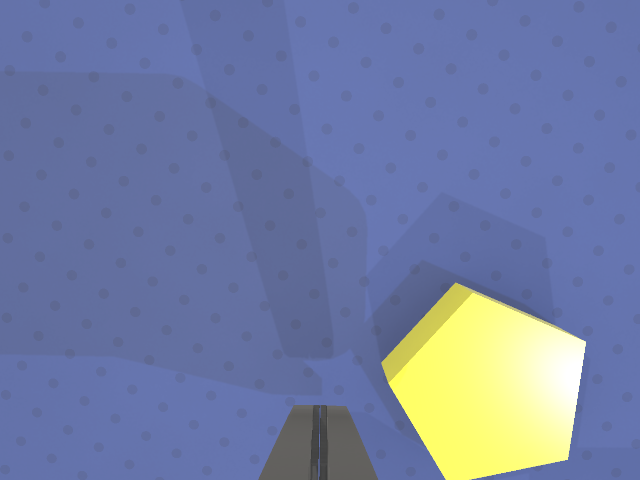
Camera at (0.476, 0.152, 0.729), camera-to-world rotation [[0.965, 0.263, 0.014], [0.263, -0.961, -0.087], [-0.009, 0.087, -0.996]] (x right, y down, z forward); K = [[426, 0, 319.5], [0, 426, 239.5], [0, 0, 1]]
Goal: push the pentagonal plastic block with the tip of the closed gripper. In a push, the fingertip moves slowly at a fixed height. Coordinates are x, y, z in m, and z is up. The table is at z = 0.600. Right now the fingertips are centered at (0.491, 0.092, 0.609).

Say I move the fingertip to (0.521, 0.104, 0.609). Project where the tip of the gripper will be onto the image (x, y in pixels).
(430, 401)

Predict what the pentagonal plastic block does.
It slides along with almost no turn.

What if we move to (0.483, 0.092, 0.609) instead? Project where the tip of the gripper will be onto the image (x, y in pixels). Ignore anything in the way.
(294, 405)

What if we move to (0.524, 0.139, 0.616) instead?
(483, 297)

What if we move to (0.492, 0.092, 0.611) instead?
(324, 417)
